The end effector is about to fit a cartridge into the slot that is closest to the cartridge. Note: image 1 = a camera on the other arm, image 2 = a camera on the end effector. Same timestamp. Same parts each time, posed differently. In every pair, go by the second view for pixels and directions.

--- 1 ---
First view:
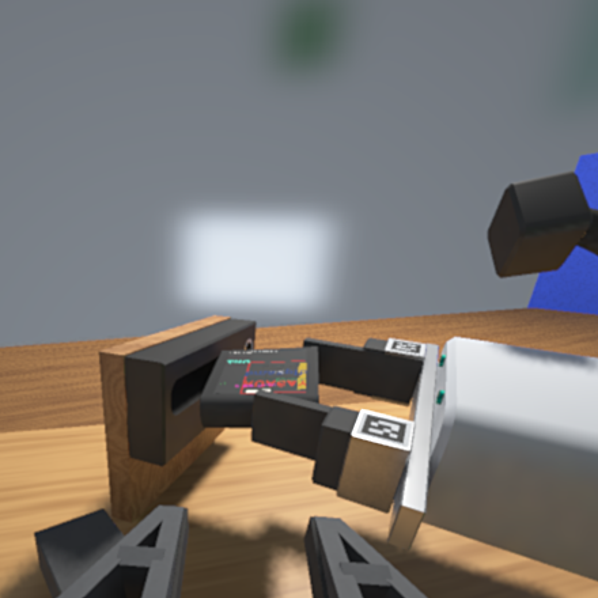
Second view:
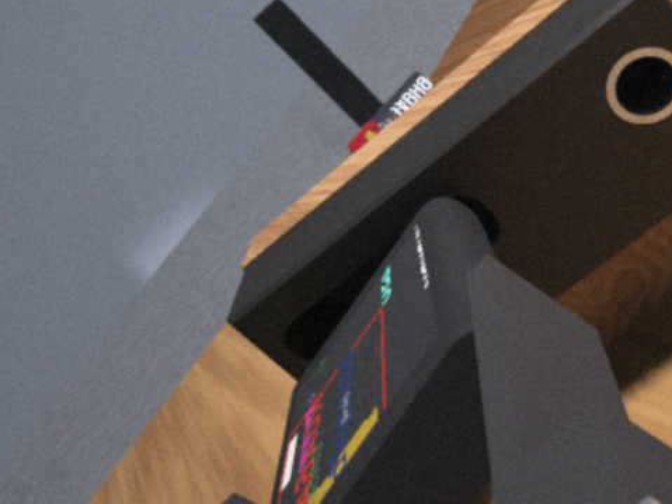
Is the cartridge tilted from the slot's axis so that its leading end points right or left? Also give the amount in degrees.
left, 2°

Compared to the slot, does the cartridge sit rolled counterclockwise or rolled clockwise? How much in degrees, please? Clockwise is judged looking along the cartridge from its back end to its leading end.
counterclockwise, 12°

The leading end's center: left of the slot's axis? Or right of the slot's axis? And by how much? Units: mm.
left, 0.4 mm

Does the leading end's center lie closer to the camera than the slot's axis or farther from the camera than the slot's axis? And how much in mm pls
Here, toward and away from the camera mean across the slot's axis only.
farther, 0.5 mm

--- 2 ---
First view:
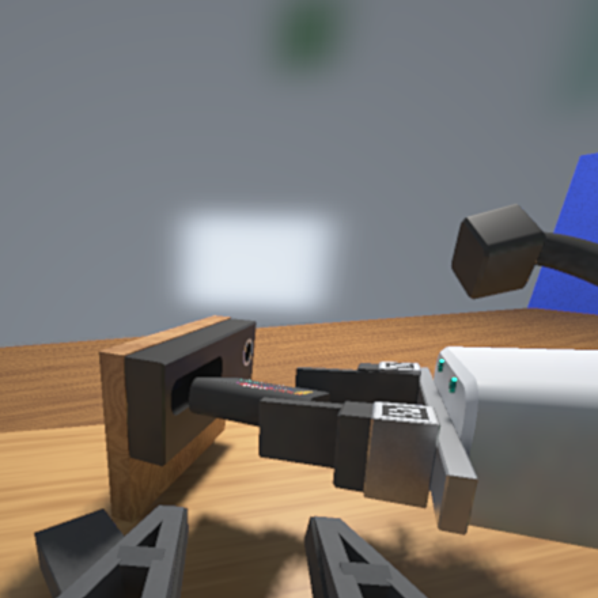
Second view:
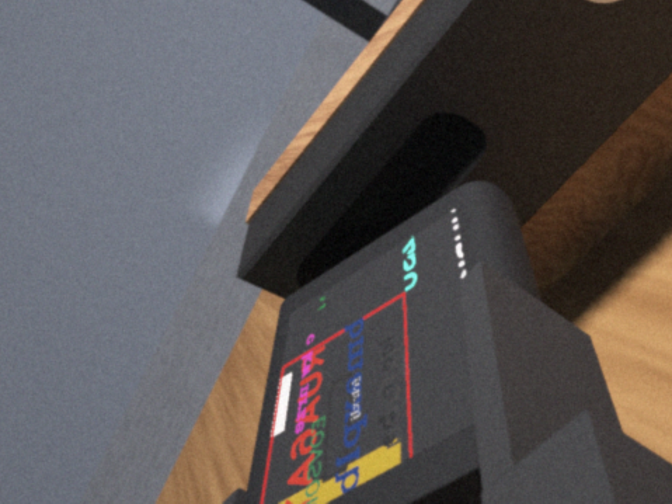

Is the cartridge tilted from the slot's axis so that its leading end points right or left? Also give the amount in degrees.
right, 2°

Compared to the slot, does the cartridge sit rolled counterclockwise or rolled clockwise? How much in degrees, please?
clockwise, 15°

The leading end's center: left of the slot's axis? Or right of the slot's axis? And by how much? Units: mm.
right, 0.6 mm

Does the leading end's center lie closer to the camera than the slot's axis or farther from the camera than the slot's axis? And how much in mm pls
farther, 4.0 mm
